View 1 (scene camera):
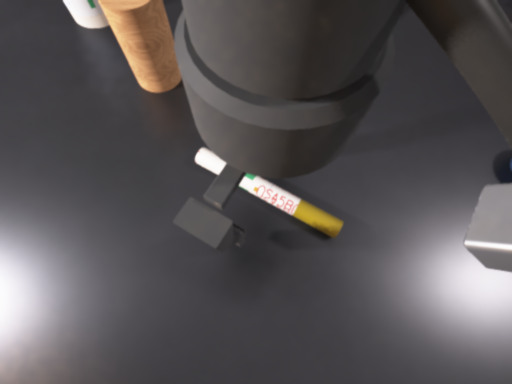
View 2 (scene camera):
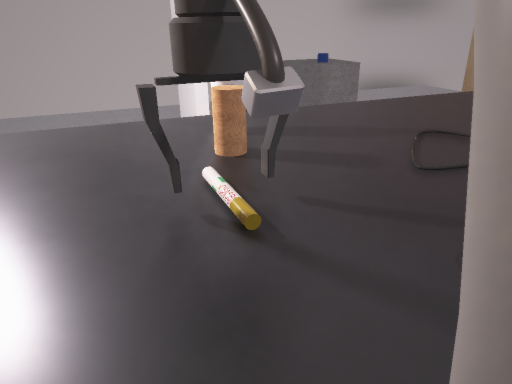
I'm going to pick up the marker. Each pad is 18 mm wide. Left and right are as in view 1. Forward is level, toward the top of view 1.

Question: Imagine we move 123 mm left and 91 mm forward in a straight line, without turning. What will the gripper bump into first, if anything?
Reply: The cylinder
